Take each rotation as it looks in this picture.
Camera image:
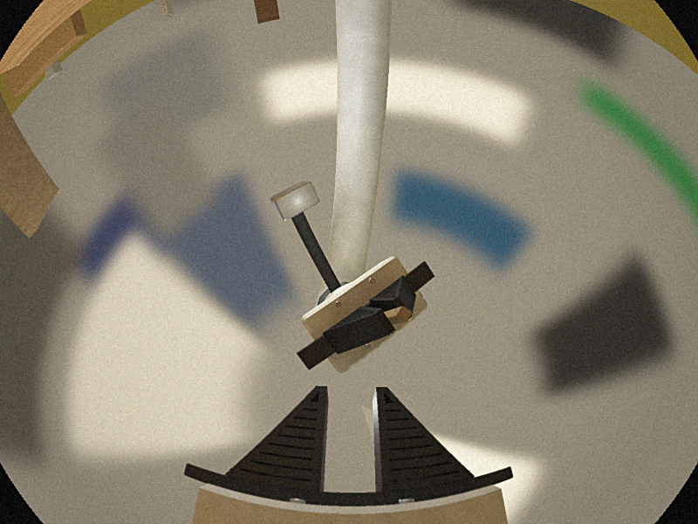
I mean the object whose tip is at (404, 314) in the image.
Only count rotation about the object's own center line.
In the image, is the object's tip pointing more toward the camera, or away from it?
Toward

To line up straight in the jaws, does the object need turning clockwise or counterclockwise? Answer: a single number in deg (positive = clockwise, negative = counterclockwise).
+19

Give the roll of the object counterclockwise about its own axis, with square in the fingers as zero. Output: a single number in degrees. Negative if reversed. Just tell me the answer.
+19
